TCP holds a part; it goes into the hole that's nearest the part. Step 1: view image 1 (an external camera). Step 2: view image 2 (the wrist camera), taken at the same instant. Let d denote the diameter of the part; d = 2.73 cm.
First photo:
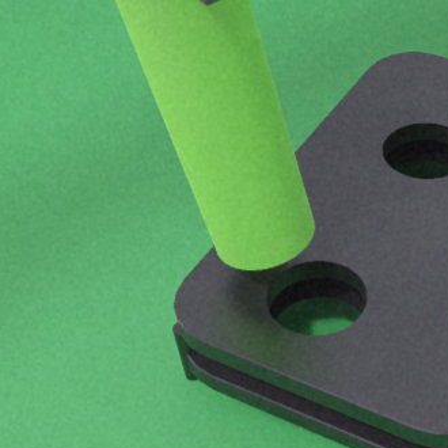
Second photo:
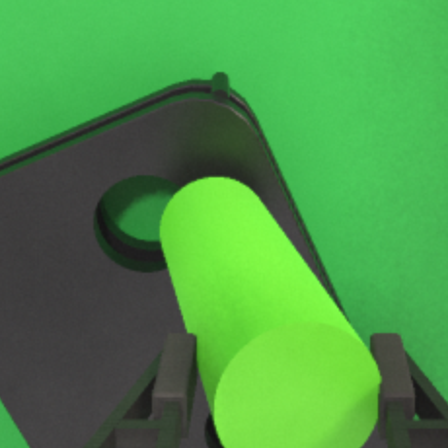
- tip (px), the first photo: (265,235)
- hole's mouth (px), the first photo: (316,296)
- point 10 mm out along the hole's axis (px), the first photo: (314,270)
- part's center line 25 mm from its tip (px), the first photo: (238,157)
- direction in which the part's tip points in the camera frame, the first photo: [0.17, 0.63, 0.76]
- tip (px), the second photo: (214,229)
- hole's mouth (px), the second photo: (146,224)
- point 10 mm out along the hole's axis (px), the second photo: (143,239)
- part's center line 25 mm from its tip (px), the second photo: (230,261)
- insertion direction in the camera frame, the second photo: [-0.06, -0.32, 0.95]
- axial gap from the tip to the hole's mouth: 11.3 mm
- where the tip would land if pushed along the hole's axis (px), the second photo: (214,213)
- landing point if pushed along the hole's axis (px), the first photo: (269,265)
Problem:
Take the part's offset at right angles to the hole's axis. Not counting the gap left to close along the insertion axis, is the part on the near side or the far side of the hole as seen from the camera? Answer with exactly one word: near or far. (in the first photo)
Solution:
far
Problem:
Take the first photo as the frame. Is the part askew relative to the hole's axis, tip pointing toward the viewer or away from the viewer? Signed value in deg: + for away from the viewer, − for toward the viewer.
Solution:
-5
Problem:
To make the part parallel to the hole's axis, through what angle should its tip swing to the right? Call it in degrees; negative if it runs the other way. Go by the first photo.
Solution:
-9
